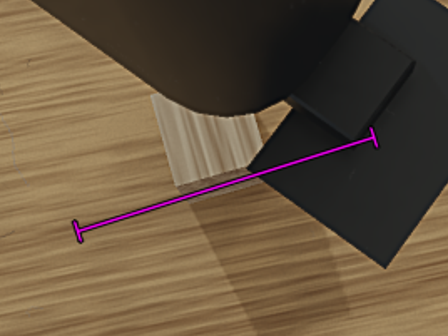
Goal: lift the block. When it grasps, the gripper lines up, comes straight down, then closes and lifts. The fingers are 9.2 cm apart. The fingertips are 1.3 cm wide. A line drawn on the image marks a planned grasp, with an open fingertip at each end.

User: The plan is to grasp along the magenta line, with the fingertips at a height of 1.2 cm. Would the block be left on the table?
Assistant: No.
